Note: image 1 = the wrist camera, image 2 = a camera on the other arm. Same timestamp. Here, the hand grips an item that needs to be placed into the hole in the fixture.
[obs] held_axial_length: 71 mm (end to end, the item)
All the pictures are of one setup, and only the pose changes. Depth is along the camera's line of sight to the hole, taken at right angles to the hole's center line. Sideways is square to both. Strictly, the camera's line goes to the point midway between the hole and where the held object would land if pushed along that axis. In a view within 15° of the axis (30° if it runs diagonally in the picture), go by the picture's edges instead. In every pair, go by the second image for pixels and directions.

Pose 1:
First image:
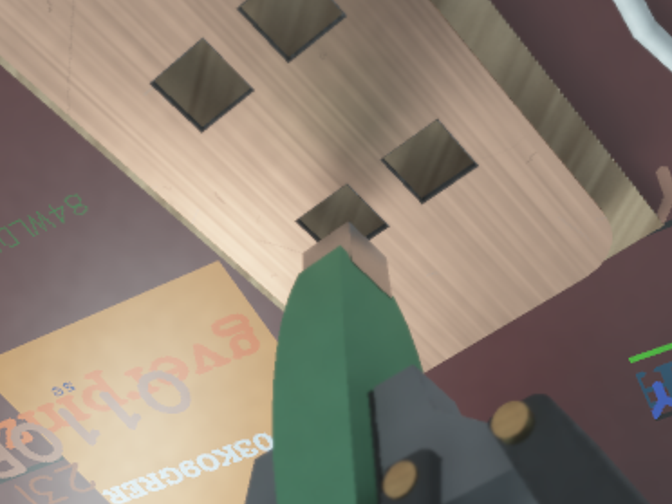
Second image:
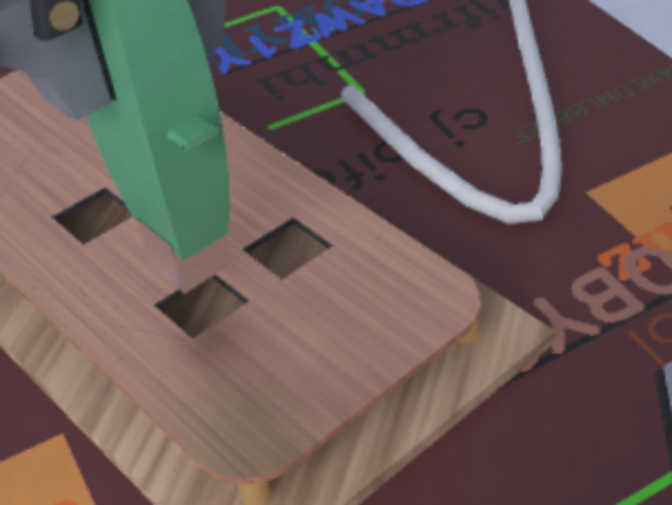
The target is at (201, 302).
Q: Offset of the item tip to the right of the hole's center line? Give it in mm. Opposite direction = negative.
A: 0
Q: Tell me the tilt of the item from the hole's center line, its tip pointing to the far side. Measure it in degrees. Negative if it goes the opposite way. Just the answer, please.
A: 0
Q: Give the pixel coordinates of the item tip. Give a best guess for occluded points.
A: (191, 266)
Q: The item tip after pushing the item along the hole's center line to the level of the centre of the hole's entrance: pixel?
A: (201, 302)

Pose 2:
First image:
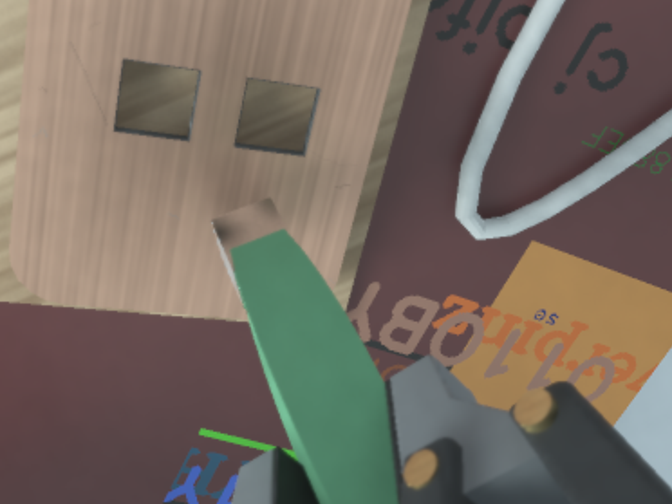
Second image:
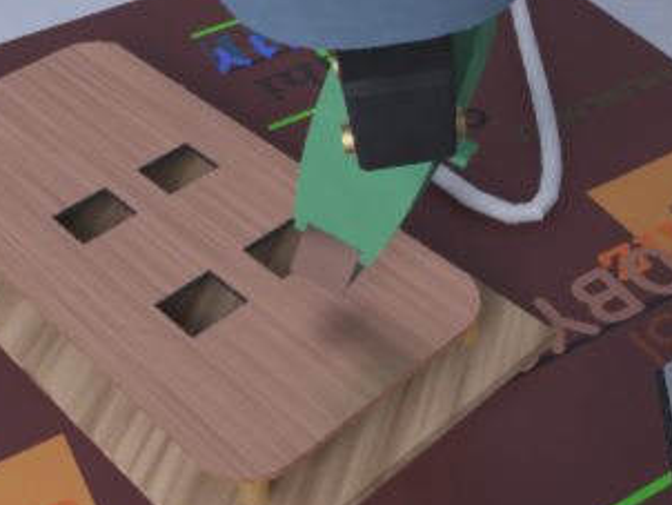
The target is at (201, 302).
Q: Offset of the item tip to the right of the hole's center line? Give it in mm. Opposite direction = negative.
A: 25
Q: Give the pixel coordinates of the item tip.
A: (327, 268)
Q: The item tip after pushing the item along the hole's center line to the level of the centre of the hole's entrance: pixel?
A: (332, 298)

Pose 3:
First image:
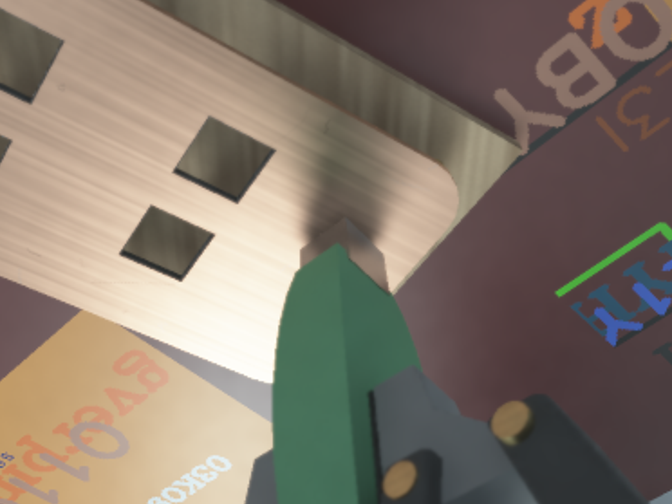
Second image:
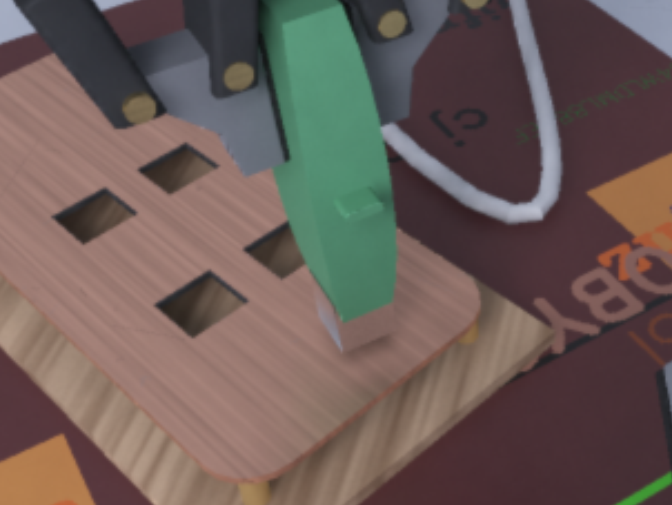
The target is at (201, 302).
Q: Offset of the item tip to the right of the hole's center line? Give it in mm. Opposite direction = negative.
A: 28
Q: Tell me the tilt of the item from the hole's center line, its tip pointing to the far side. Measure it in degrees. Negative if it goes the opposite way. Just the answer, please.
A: -1
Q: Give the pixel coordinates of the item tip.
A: (358, 324)
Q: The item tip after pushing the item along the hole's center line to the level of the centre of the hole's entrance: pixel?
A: (358, 328)
